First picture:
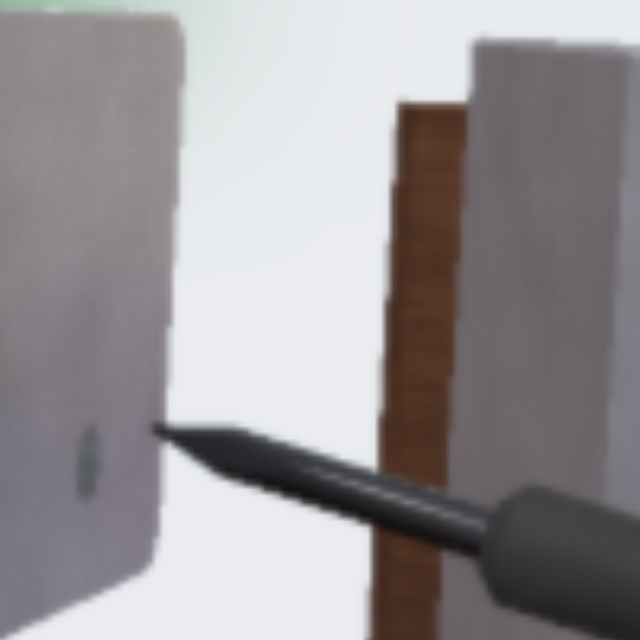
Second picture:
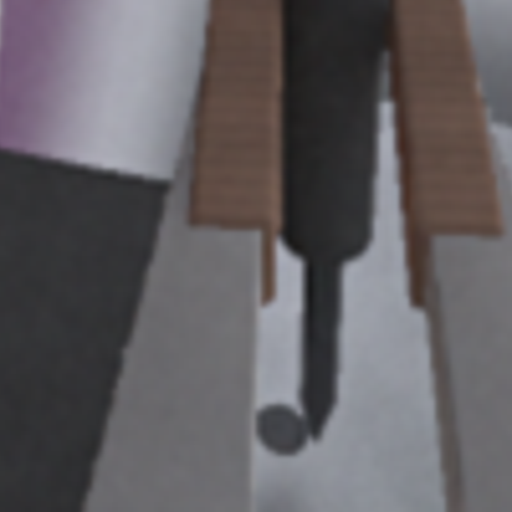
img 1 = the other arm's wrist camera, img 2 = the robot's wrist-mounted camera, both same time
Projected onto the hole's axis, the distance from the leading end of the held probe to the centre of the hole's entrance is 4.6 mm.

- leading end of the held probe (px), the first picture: [152, 427]
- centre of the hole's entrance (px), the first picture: [88, 465]
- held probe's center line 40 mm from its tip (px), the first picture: [581, 565]
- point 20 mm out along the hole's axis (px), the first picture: [308, 486]
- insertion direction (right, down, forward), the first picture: [-0.92, -0.06, 0.38]
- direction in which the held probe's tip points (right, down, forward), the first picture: [-0.86, -0.26, 0.43]
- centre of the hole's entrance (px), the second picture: [281, 429]
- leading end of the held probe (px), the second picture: [316, 440]
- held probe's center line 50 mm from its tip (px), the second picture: [329, 117]
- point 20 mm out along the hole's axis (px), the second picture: [318, 327]
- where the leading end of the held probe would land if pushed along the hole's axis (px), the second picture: [307, 463]
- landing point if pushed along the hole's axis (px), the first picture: [102, 422]
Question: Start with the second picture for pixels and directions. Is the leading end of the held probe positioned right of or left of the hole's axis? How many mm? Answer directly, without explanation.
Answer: right, 4.4 mm
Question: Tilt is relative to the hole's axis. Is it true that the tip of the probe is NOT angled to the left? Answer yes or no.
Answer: yes
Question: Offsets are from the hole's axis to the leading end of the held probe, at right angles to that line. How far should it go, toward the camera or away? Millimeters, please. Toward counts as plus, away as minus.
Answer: -2.8 mm
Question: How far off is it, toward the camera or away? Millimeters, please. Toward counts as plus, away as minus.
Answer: +2.8 mm
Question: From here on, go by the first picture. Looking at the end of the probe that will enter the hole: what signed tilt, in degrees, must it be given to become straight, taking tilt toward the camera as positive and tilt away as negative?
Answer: 3°
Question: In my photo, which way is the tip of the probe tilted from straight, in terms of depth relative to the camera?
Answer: Away from the camera
